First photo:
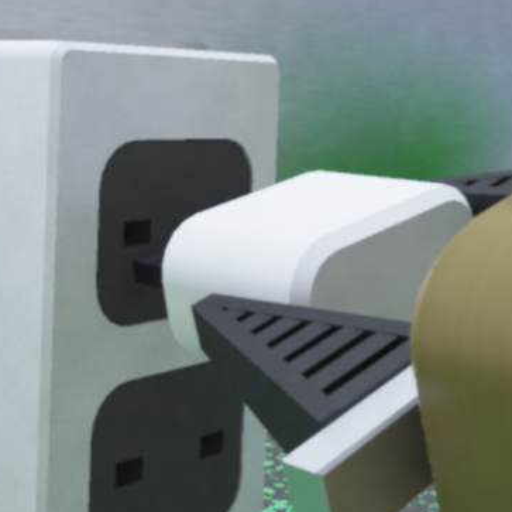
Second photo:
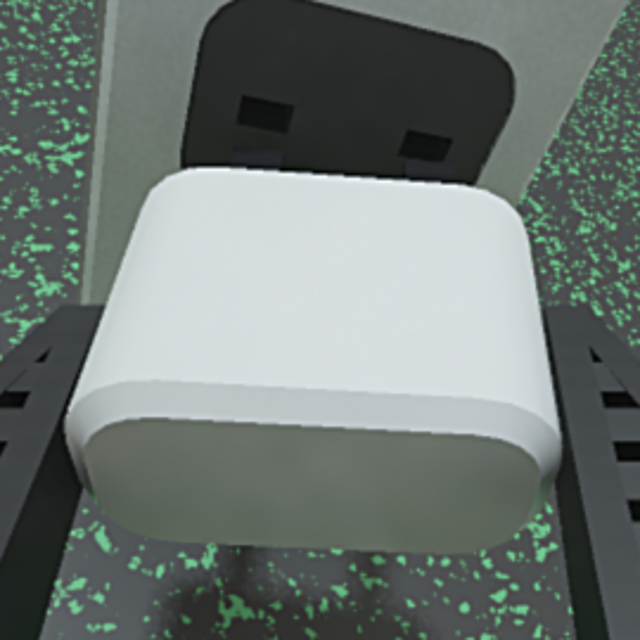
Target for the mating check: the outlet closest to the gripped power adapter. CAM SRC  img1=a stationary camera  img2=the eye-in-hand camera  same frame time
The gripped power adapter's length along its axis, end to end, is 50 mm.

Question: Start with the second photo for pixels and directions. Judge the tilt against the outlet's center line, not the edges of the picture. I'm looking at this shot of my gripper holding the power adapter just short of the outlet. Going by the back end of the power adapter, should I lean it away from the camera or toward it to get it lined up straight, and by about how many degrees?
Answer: Away from the camera, 3°
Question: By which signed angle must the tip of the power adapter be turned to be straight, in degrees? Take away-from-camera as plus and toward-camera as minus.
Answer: -3°
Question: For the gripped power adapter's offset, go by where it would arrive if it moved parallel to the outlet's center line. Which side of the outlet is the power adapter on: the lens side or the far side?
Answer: the far side
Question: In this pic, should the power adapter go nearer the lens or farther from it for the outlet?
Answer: Nearer
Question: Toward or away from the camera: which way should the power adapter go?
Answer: Toward the camera
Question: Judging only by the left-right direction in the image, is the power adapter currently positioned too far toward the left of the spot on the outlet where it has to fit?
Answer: Yes
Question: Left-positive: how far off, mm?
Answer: 1 mm
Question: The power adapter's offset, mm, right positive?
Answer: -1 mm
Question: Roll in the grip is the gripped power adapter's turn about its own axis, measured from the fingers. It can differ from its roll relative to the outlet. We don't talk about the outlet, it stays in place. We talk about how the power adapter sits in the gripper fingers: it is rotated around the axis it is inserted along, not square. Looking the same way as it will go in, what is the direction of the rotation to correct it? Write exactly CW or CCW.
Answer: CCW
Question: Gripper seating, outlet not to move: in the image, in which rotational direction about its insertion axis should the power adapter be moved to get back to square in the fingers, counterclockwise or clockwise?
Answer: Counterclockwise
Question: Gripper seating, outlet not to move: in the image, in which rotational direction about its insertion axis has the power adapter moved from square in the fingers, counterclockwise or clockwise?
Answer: Clockwise
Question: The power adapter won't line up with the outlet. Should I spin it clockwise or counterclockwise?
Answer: Spin it 14° clockwise.
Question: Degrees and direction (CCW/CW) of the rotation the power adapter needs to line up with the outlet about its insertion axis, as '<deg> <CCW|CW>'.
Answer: 14 CW
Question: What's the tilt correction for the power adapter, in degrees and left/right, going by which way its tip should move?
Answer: 7° left
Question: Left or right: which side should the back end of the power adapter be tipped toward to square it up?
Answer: Right
